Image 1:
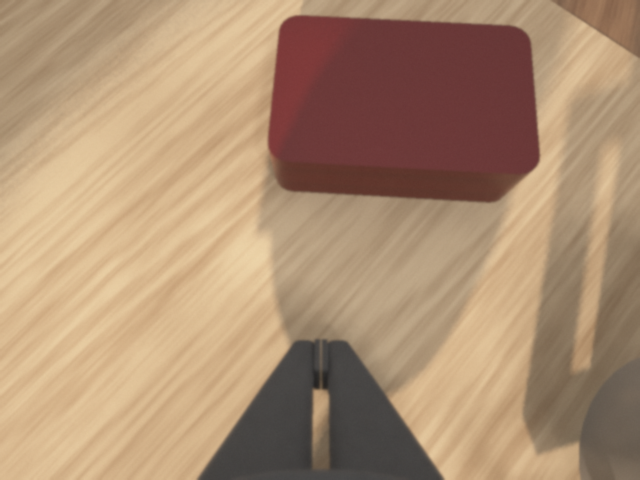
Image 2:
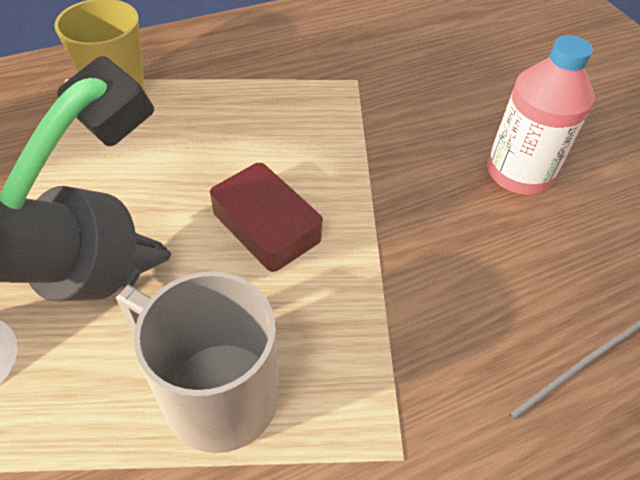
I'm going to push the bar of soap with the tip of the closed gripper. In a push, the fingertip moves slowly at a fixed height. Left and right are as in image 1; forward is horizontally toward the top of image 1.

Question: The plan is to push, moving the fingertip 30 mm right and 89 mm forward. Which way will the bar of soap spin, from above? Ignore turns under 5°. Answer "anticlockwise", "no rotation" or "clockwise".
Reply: no rotation

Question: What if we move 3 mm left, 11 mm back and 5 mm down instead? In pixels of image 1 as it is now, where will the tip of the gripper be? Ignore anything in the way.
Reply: [311, 381]

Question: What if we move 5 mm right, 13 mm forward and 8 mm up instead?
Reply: [335, 306]

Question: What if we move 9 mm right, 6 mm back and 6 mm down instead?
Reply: [348, 366]

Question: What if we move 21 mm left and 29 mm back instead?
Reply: [255, 442]
